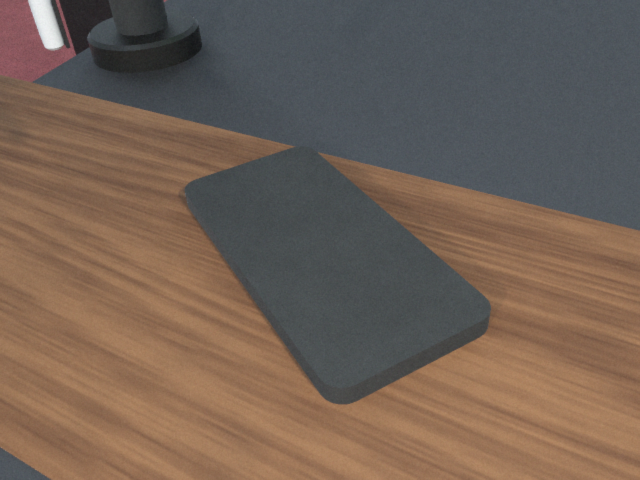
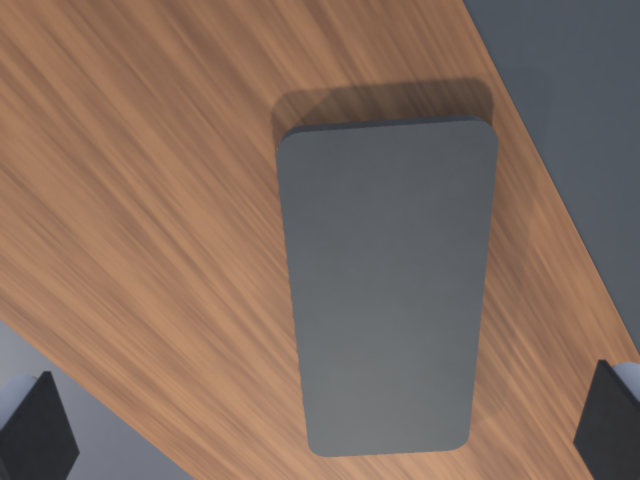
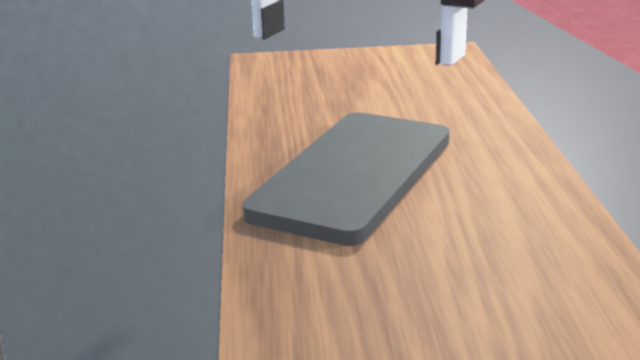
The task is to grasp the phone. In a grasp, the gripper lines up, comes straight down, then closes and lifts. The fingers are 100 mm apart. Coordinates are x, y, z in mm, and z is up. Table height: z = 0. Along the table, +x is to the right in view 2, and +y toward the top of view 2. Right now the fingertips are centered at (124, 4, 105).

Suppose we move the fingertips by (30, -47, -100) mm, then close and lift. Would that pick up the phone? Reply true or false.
true

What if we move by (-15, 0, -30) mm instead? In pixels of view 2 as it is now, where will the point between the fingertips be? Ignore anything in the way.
(262, 315)

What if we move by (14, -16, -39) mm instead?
(372, 343)

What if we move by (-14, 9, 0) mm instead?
(251, 370)

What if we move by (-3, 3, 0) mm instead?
(311, 396)

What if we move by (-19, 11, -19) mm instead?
(235, 305)

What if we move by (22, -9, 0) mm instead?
(431, 439)
